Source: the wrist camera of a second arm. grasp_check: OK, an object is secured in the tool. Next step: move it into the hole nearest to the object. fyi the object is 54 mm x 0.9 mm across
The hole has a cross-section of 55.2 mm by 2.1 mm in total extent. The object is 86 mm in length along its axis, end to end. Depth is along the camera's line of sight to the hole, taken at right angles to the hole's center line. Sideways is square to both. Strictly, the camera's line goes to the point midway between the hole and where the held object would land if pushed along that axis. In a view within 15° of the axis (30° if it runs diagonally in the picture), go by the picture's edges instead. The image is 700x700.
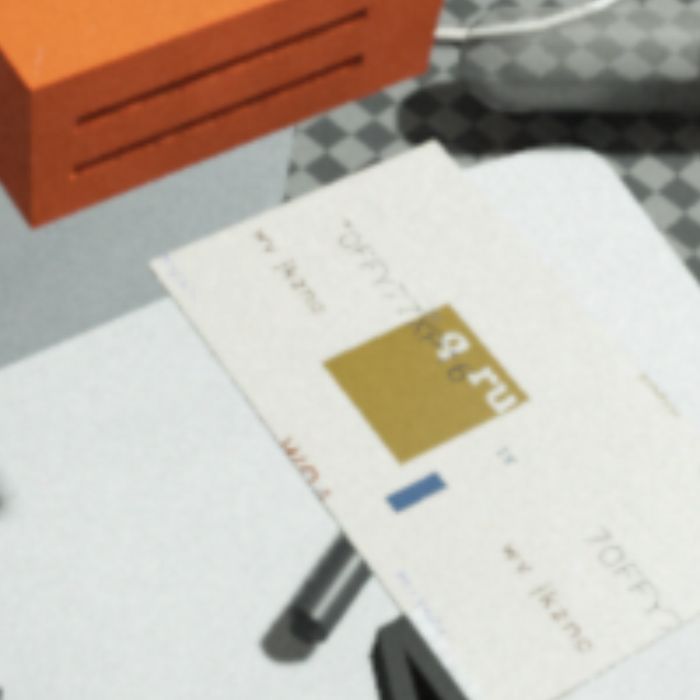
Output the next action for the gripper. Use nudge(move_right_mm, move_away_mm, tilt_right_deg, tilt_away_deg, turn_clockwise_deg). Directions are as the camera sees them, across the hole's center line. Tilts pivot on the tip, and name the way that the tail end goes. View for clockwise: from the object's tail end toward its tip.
nudge(-0.2, 0.4, 0, 0, 0)
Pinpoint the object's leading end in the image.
(295, 201)
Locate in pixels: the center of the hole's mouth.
(223, 113)
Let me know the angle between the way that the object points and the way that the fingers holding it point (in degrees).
0°
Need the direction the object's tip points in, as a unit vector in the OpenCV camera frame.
[-0.51, -0.66, 0.55]
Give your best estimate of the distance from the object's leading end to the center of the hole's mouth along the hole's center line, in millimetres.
21.8 mm
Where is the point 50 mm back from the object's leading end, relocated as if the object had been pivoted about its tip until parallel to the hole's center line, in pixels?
(488, 437)
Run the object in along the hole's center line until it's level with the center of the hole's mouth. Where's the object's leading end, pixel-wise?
(223, 112)
